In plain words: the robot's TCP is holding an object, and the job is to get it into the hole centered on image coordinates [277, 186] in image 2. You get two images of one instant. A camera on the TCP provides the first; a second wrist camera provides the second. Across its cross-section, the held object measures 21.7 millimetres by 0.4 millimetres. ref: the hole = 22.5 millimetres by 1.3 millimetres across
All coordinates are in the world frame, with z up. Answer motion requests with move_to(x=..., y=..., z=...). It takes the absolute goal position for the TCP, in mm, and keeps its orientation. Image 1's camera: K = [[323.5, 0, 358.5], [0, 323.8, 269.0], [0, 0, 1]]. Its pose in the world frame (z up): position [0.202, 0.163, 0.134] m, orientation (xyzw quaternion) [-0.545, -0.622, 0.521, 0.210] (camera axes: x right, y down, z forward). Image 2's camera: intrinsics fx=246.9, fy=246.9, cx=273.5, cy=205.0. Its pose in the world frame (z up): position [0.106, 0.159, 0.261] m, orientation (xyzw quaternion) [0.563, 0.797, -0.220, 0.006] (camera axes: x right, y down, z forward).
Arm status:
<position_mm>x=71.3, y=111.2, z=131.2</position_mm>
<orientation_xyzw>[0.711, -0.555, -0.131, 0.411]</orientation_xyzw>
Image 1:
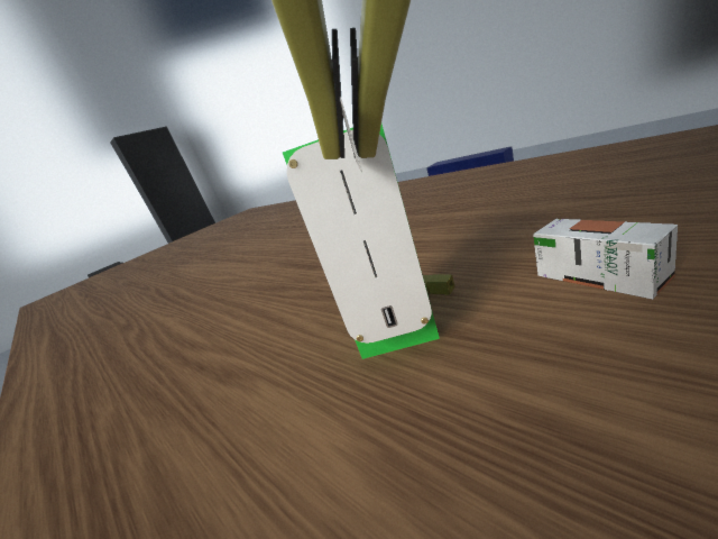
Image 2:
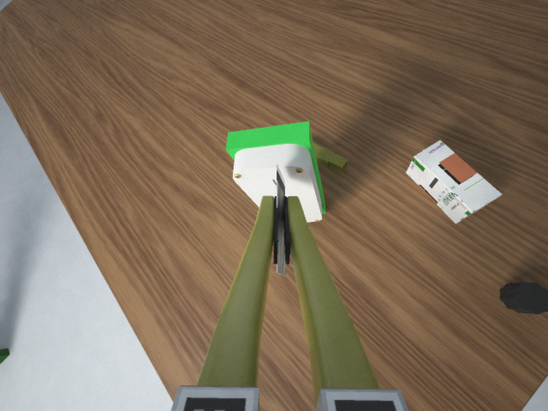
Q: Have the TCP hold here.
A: move_to(x=71.3, y=111.2, z=131.2)
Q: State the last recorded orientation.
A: [0.711, -0.555, -0.131, 0.411]
